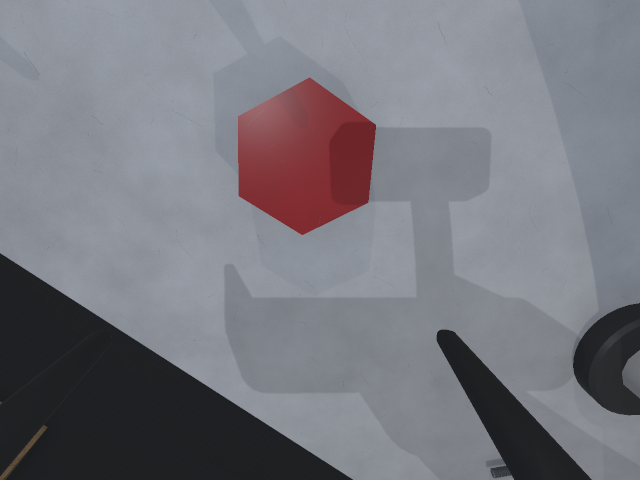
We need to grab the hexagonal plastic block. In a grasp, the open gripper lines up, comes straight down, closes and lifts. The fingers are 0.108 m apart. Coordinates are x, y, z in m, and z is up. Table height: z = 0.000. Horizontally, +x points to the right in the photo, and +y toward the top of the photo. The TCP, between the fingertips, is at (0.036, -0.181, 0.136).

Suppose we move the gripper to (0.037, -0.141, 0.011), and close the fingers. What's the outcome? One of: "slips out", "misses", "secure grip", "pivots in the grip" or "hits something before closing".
secure grip

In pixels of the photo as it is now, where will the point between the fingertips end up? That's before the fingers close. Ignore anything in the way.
(293, 169)
